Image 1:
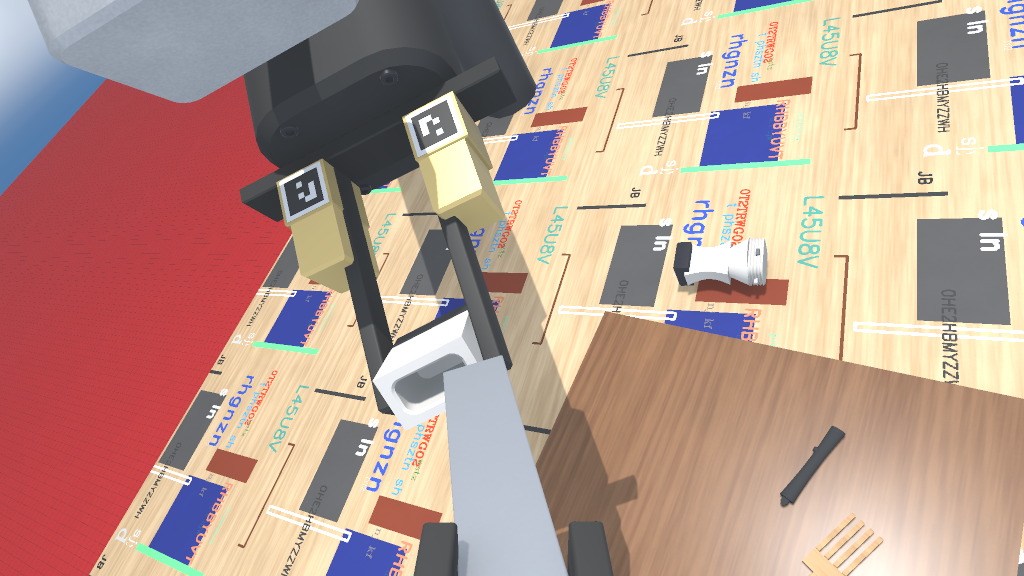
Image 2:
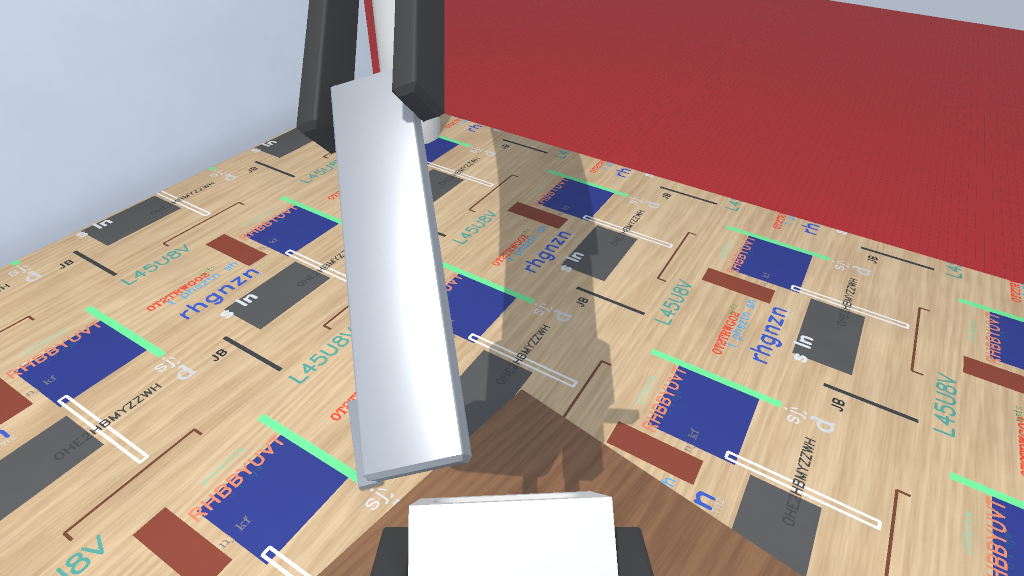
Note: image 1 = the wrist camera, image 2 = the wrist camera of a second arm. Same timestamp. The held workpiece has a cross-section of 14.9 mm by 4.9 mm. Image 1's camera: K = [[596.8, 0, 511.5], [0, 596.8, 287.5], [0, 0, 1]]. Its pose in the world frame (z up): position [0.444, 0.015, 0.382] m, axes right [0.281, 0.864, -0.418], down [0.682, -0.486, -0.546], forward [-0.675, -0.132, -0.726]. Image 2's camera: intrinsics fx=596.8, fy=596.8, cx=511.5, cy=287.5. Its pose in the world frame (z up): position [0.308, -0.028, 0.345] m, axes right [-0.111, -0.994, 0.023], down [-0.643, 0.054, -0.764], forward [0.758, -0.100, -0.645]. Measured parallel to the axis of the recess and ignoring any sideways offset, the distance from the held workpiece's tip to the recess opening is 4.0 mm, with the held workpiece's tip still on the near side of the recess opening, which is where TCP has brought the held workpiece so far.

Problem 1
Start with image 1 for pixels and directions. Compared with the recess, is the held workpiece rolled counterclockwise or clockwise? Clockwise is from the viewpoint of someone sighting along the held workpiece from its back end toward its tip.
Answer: Clockwise

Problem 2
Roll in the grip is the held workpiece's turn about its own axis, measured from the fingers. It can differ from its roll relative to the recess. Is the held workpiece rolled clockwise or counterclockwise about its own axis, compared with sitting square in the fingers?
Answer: Counterclockwise

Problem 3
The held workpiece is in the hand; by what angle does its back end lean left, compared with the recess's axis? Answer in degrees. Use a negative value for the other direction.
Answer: -10

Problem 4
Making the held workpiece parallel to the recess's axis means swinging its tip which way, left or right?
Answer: Right

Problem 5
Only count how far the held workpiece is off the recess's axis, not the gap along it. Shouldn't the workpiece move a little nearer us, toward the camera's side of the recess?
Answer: No

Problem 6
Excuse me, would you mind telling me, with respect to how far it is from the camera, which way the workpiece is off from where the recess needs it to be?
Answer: Too near the camera

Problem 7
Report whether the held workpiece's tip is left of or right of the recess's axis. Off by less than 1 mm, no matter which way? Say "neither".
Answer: Right
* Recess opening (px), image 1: (432, 384)
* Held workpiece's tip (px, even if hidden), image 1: (475, 371)
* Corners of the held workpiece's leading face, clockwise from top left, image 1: (444, 372), (500, 355), (504, 369), (449, 386)
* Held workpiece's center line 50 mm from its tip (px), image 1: (500, 506)
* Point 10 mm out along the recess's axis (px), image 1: (425, 403)
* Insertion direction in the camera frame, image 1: [0.03, -0.29, 0.96]
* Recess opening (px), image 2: (508, 497)
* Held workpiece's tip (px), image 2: (418, 471)
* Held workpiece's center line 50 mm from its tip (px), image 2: (383, 176)
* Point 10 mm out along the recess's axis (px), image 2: (506, 425)
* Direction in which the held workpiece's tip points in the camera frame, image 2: [0.18, 0.91, -0.38]
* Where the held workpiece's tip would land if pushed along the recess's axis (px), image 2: (418, 501)
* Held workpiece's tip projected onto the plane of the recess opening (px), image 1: (476, 364)
